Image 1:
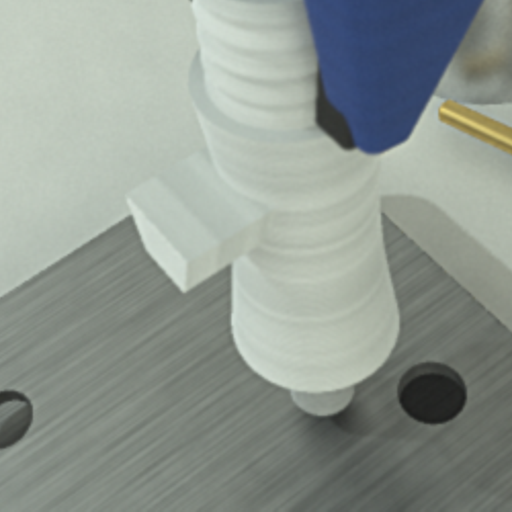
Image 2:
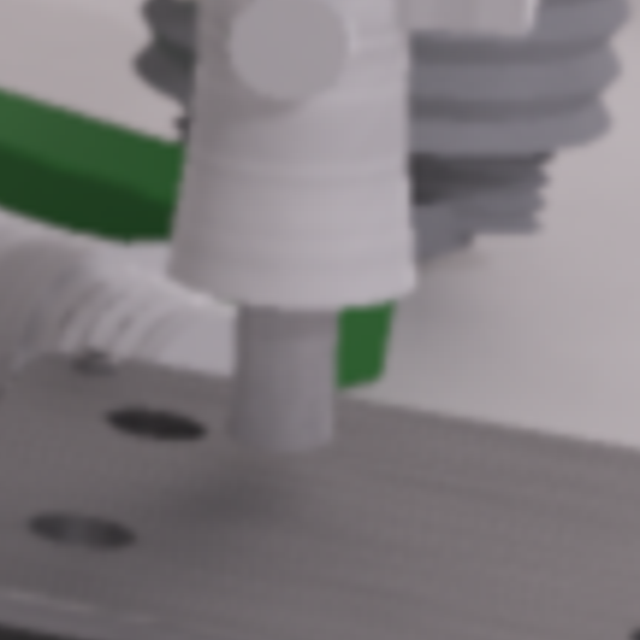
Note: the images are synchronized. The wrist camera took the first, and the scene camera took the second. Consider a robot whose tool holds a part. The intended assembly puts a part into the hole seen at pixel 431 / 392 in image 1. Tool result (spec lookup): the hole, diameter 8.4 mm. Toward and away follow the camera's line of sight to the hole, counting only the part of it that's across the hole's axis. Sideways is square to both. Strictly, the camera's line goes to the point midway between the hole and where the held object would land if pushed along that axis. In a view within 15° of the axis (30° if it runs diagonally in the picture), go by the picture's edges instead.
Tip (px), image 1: (322, 387)
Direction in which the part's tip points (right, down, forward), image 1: [0.14, 0.79, 0.60]
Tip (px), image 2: (279, 438)
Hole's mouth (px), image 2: (155, 424)
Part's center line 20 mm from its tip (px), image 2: (293, 204)
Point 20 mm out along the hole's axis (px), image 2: (191, 198)
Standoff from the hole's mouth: 3.0 mm
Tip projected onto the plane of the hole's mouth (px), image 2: (273, 472)
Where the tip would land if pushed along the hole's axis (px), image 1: (325, 400)

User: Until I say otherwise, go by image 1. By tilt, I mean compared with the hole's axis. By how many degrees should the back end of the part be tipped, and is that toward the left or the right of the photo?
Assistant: 4°, toward the left.

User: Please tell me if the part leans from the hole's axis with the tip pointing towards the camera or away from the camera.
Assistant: Towards

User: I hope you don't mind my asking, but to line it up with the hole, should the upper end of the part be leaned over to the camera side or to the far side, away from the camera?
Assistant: Camera side

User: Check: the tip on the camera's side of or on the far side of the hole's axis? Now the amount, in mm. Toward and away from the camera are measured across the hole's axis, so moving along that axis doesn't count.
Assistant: 1.1 mm to the far side

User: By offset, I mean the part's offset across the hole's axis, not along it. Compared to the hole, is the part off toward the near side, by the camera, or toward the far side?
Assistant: Toward the far side, 1.1 mm.

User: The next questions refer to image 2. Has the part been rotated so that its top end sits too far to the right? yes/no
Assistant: no

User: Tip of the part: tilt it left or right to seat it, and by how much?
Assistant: Left by 5°
